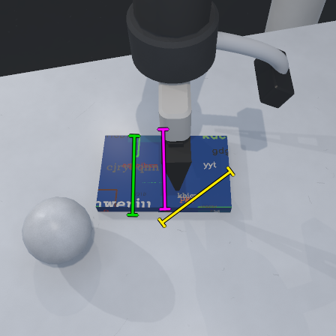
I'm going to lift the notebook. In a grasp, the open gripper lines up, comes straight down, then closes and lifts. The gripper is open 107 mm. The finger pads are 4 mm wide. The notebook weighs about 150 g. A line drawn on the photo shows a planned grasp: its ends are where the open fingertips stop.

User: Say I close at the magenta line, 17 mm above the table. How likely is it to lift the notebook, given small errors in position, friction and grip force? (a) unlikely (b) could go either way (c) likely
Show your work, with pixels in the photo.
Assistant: Open fingertips: [163, 129] and [164, 209]
Way in: clear.
Between the pads: nothing. They close 4 mm short of it.
Answer: a
